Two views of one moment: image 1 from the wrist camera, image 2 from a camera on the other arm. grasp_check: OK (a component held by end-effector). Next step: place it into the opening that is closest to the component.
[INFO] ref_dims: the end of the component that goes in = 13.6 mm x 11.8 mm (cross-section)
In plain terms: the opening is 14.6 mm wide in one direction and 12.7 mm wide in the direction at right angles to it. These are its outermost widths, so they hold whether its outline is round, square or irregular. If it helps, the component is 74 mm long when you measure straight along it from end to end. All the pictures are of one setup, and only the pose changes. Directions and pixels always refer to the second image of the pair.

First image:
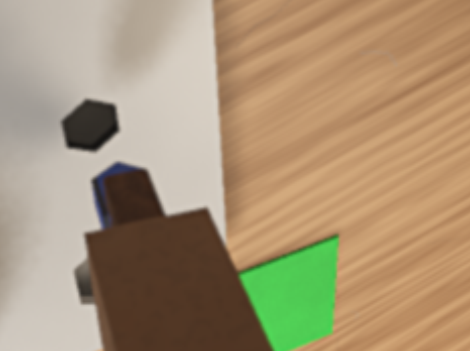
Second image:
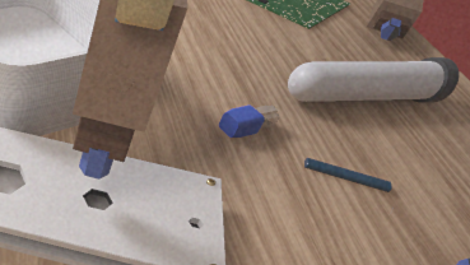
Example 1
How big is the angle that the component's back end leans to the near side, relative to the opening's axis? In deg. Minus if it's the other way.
-9
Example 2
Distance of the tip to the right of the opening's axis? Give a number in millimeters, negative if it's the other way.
-5.5
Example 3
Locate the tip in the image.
[93, 171]
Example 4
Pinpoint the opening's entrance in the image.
[97, 199]
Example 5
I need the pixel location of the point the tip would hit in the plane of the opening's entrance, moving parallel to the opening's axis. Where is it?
[86, 196]

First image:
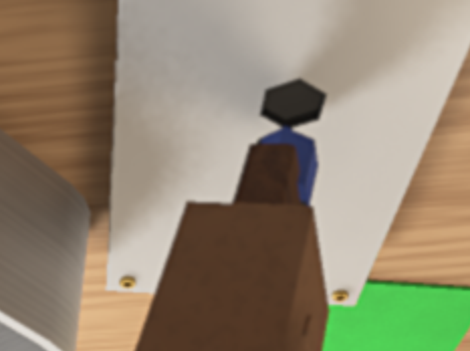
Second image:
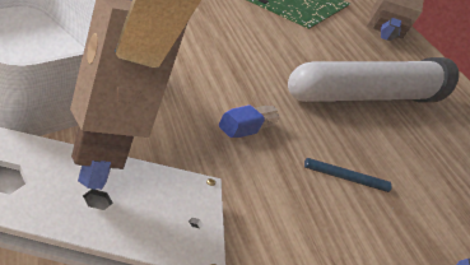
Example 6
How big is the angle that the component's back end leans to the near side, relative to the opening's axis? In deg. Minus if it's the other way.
-14
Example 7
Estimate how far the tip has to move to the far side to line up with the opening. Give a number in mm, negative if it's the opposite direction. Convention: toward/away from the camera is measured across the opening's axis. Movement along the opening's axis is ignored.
-0.2
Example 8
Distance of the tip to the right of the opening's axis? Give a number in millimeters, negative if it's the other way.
-4.8
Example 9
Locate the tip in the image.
[91, 182]
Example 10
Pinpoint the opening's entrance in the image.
[97, 199]
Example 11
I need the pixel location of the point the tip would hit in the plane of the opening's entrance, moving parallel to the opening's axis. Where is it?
[87, 196]

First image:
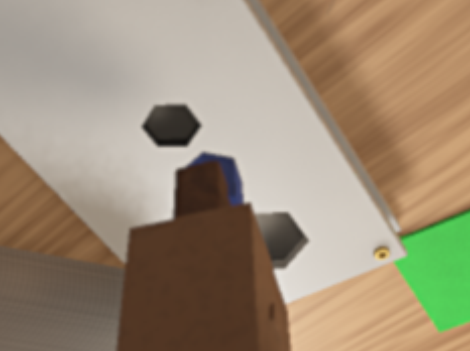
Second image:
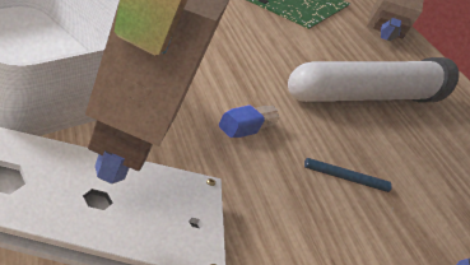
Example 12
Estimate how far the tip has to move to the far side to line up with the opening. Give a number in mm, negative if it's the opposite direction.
10.4
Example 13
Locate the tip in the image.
[109, 173]
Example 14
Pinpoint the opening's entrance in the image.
[97, 199]
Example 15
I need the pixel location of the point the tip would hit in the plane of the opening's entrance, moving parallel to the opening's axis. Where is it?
[95, 215]

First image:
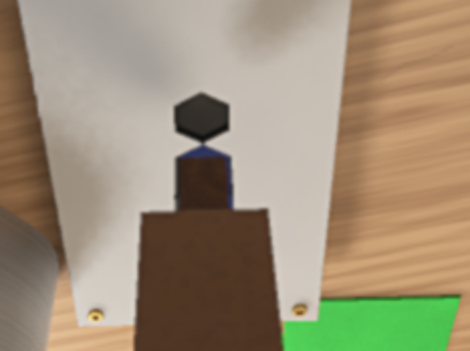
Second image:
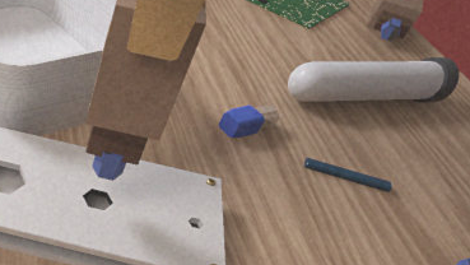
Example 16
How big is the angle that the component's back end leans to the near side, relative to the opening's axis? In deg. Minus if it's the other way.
0
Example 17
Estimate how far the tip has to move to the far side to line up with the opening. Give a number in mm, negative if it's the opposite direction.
0.0
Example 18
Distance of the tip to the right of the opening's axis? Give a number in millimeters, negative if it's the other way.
0.0
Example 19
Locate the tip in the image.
[106, 170]
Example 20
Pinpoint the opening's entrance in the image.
[97, 199]
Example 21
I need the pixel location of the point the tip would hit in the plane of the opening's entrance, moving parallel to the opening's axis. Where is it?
[97, 199]
